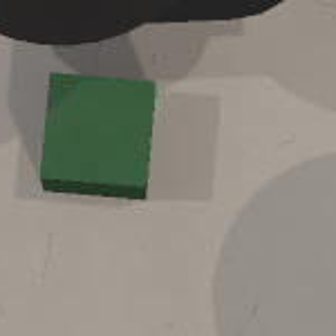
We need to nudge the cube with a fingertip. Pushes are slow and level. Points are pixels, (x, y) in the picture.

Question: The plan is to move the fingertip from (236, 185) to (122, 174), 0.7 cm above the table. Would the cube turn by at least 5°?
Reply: Yes.

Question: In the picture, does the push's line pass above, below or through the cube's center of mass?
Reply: Below it

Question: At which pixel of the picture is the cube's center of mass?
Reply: (98, 137)

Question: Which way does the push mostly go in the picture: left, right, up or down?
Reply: left
